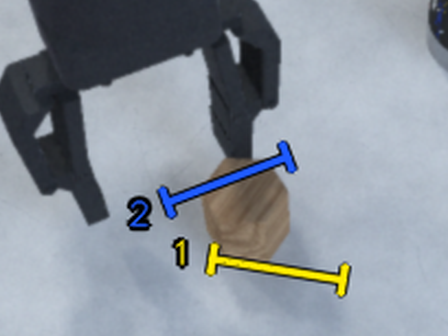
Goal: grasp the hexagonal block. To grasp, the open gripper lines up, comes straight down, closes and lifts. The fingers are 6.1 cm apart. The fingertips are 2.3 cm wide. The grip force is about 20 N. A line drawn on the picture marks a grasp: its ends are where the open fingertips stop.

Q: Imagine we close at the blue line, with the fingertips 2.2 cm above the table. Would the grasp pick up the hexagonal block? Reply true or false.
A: true
